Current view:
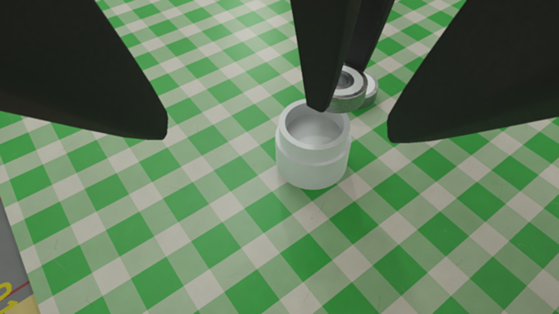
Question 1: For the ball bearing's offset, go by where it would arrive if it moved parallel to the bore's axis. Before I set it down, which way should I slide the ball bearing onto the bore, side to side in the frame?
Left
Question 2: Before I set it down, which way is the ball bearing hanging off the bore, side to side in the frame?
Right
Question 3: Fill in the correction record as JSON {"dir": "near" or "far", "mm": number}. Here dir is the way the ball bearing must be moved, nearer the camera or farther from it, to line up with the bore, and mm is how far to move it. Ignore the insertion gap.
{"dir": "near", "mm": 14.0}
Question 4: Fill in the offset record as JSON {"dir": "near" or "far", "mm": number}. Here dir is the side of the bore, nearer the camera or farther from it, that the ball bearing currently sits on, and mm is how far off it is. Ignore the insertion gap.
{"dir": "far", "mm": 14.0}
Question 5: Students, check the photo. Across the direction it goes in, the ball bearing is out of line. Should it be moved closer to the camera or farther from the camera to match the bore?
Closer
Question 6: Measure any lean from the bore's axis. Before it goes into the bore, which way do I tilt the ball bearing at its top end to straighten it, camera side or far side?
Camera side
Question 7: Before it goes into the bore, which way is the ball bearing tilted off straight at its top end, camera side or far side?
Far side
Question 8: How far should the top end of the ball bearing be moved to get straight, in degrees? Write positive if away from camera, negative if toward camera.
-3.2°
